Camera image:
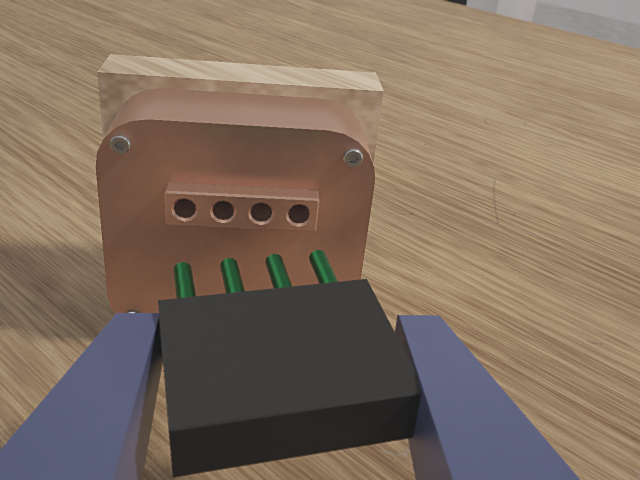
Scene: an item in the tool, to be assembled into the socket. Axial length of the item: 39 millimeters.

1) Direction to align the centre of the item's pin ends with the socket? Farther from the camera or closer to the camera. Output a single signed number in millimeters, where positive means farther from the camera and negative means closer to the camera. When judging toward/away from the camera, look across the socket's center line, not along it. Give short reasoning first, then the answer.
Leading end at (251, 263), socket at (242, 212)
Gap along the axis ≈ 24.8 mm
Pushed straight in, it lands at (254, 197)
Its miss has a component of 15.9 px closer to the camera
Scale that way ≈ 4.2 px/mm
Offset = 15.9 / 4.2 = 3.8 mm
So: +3.8
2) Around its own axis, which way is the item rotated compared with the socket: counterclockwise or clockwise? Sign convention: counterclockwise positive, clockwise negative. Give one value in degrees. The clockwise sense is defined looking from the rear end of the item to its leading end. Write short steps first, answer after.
Across its leading end, its midline runs from (174, 270) to (324, 256)
Matched to the socket, that would run from (174, 268) to (324, 258)
So it's rolled about 2° counterclockwise
So: +2
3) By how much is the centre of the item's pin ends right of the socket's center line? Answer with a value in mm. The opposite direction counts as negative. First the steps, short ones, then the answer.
Leading end at (251, 263), socket at (242, 212)
Gap along the axis ≈ 24.8 mm
Pushed straight in, it lands at (254, 197)
Its miss has a component of 11.5 px right
Scale that way ≈ 4.8 px/mm
Offset = 11.5 / 4.8 = 2.4 mm
So: +2.4
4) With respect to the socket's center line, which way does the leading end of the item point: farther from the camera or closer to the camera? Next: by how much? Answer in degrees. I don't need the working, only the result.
0 deg
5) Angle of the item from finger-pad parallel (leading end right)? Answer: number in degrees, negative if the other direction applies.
-11
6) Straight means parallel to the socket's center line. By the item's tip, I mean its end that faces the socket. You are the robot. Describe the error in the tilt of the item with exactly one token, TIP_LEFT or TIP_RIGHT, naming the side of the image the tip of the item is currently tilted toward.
TIP_LEFT
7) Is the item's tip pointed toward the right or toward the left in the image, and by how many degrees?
Toward the left, 11°
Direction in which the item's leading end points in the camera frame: [-0.25, -0.53, 0.81]
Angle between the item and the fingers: 11 deg
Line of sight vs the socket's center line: 29 deg
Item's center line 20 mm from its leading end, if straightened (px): (248, 336)
